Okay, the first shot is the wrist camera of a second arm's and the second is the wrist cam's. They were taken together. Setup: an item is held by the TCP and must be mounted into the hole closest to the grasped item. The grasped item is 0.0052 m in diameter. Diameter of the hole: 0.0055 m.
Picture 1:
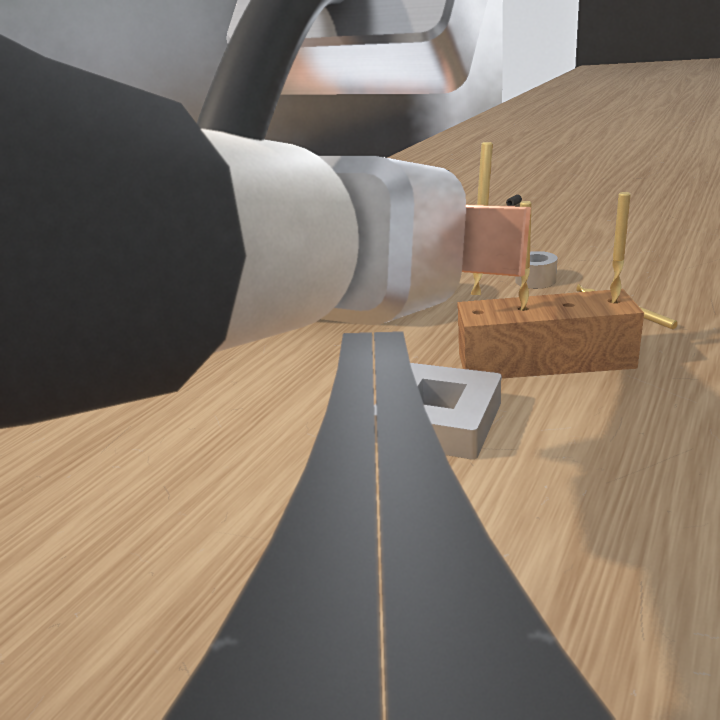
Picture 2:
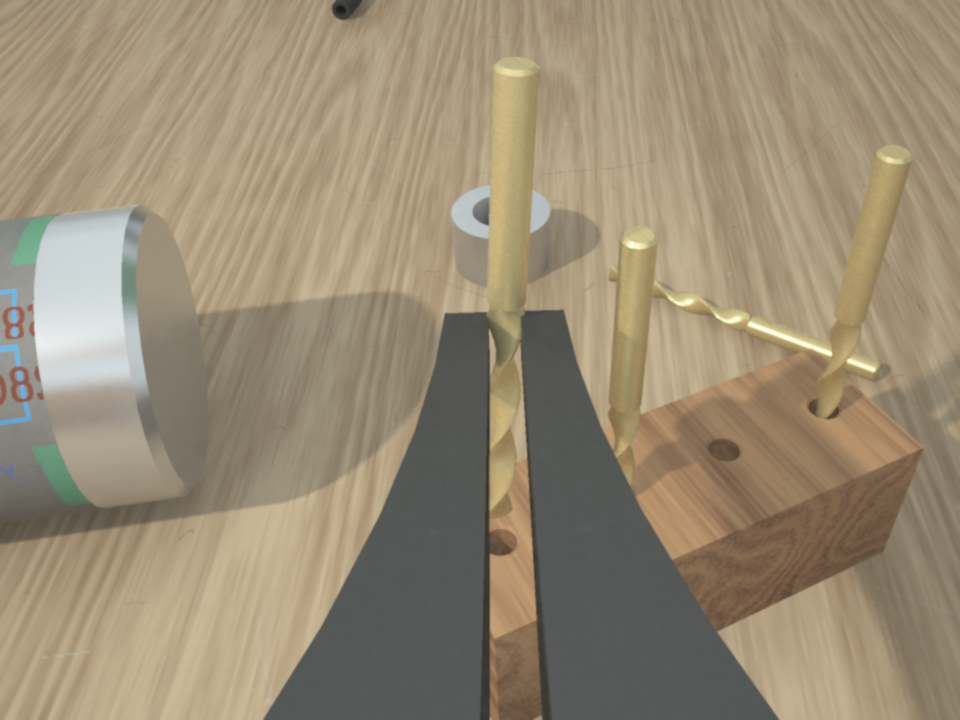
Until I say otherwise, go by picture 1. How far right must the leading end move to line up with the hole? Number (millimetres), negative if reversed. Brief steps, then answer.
Leading end at (475, 294), hole at (478, 311)
Gap along the axis ≈ 10.5 mm
Pushed straight in, it lands at (476, 313)
Its miss has a component of 2.3 px left
Scale that way ≈ 2.03 px/mm
Offset = 2.3 / 2.03 = 1.1 mm
Answer: 1.1

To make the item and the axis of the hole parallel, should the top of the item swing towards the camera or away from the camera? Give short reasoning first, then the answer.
If it were straight, the item would be seen about 67° from end-on
It's seen about 71° from end-on
Its top leans 71 - 67 = 4° away from the camera, so its leading end points towards the camera
Answer: Towards

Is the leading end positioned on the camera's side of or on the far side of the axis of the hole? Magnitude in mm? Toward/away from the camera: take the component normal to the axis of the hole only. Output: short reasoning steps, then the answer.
Picture 1: leading end at (475, 294), hole at (478, 311)
Picture 2: leading end at (497, 512), hole at (500, 540)
Let g be the gap along the axis, d the offset away from picture 1's camera, and s the offset to the right in picture 1
s ≈ -1.1 mm
In picture 1 it looks 8.5 mm out along the axis: 0.91 g + 0.42 d = 8.5
In picture 2 it looks 4.2 mm out along the axis: 0.6 g + 0.76 d + 0.23 s = 4.2
Solving: g = 10.4 mm, d = -2.4 mm
Answer: 2.4 mm to the camera's side

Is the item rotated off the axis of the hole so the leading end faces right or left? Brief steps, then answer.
Leading end at (475, 294)
50 mm back along its center line: (483, 191)
If it were straight, that would be at (474, 193)
The difference has a component of 9.2 px right
At about 2.22 px/mm, that's 9.2 / 2.22 = 4.1 mm
Its top leans asin(4.1 / 50) = 5° that way, so its leading end points left
Answer: Left
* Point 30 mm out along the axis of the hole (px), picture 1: (477, 254)
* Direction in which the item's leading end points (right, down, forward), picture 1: [0.01, 0.90, 0.43]
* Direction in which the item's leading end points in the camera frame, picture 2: [-0.02, 0.80, 0.60]
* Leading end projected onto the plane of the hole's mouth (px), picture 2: (498, 553)

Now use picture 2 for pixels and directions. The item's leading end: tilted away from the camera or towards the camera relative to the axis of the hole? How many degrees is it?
5° towards
